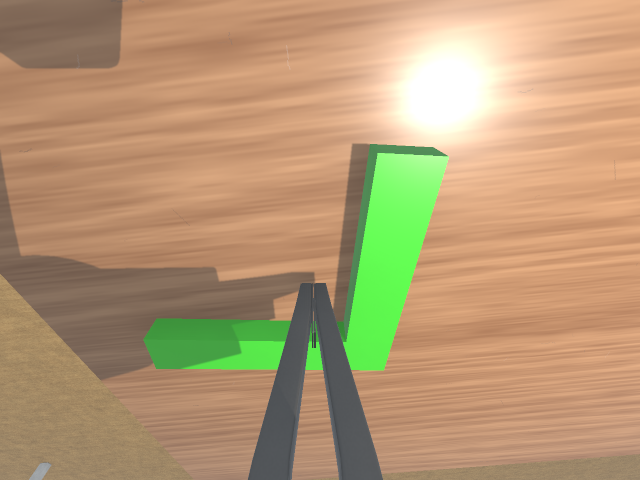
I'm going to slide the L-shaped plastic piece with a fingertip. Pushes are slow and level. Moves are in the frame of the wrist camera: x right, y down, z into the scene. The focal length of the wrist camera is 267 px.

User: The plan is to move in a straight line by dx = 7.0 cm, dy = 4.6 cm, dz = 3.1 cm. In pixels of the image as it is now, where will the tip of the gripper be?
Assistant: (417, 350)

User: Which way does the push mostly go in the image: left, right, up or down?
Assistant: right

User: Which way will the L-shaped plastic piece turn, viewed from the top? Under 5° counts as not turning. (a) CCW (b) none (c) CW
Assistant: c

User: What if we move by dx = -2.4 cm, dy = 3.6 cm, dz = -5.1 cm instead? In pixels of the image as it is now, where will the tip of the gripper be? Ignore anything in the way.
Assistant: (244, 414)

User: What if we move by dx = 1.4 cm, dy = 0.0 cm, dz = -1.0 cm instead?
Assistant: (339, 294)

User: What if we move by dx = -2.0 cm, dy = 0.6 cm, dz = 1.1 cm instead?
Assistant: (280, 297)
